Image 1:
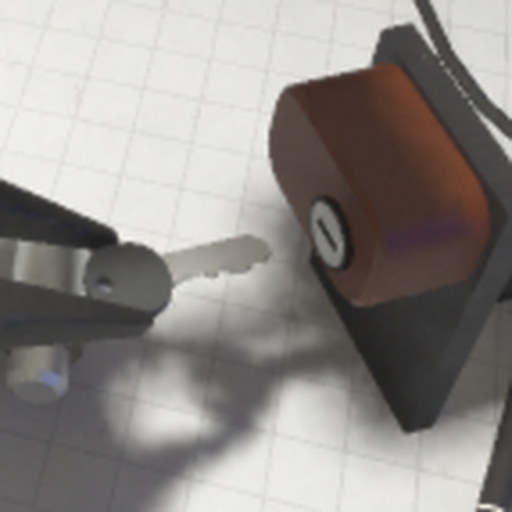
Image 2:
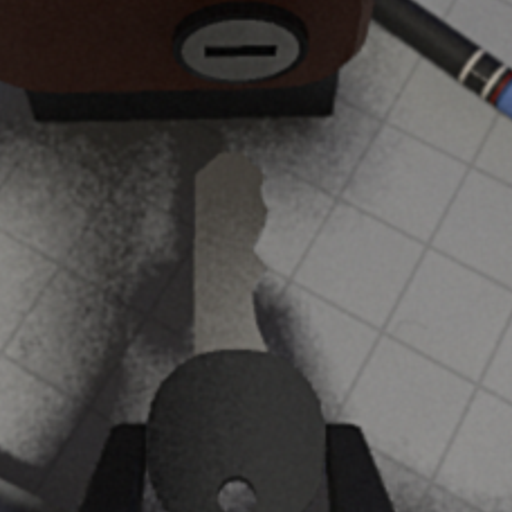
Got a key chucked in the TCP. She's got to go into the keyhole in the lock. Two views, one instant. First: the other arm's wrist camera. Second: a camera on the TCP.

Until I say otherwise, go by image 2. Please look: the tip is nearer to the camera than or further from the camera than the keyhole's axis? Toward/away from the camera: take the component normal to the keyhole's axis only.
Further
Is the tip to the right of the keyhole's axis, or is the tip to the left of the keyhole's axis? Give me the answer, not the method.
Left
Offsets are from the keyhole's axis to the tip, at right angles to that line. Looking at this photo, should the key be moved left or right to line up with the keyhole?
It should be moved right.
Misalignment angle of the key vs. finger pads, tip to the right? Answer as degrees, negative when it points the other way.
-0.9
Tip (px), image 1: x=267, y=249
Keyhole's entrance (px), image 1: x=327, y=234
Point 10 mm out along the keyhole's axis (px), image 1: x=287, y=244
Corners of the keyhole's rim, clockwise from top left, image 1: x=319, y=215, x=337, y=246, x=335, y=253, x=317, y=222
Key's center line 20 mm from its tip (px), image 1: x=186, y=268
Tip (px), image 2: x=231, y=157
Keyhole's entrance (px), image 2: x=240, y=50
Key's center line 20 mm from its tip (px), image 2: x=233, y=314
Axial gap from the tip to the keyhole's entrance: 14 mm
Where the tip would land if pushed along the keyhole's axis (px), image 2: x=228, y=60
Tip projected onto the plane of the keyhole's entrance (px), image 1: x=322, y=235
